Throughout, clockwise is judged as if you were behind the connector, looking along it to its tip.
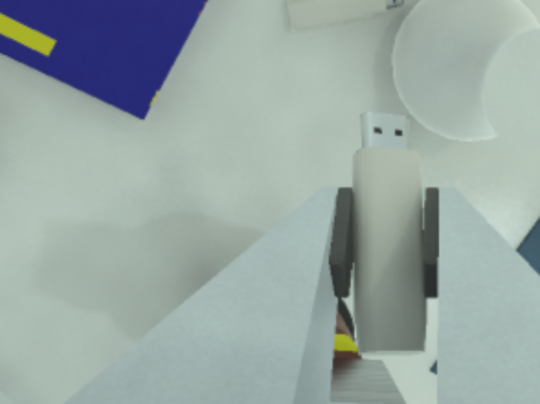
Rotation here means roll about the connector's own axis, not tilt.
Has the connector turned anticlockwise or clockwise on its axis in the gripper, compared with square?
clockwise
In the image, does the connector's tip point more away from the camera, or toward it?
away
